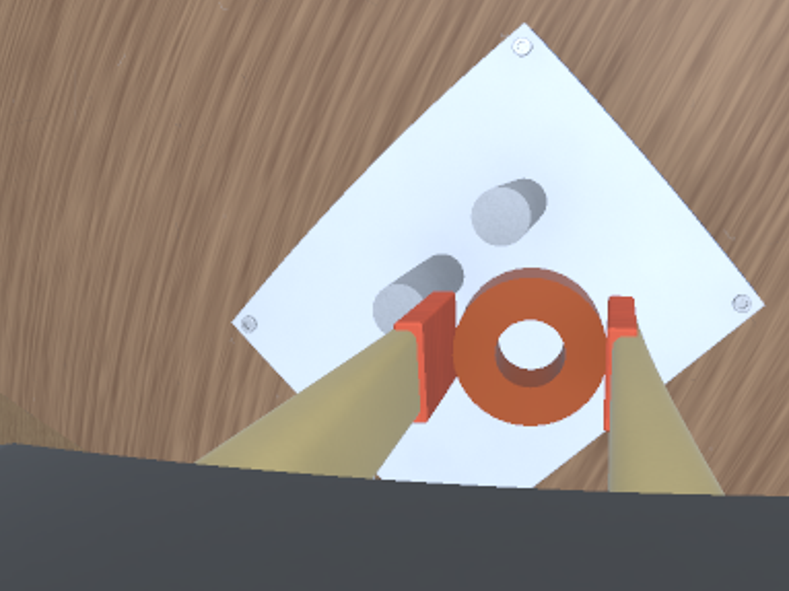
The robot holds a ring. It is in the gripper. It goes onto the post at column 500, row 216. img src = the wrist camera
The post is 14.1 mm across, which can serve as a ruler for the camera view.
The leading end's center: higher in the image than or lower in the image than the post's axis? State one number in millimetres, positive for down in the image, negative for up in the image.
26.5
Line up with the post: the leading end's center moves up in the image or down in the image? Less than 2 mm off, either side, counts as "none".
Up
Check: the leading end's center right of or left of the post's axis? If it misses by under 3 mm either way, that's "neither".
Right
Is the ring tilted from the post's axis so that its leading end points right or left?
Left
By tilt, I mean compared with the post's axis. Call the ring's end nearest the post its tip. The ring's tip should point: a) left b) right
b
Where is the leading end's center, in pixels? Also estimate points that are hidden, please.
(531, 338)
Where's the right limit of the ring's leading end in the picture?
(602, 336)
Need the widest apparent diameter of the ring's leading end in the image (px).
143 px
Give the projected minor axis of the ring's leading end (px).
137 px
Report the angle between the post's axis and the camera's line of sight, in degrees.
10°
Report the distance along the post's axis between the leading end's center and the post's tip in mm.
Hard to tell when looking along the axis: probably 3 to 20 mm. A look from the side would settle it.
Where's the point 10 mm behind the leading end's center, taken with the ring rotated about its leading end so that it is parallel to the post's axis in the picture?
(526, 351)
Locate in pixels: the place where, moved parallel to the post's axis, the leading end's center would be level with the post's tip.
(535, 325)
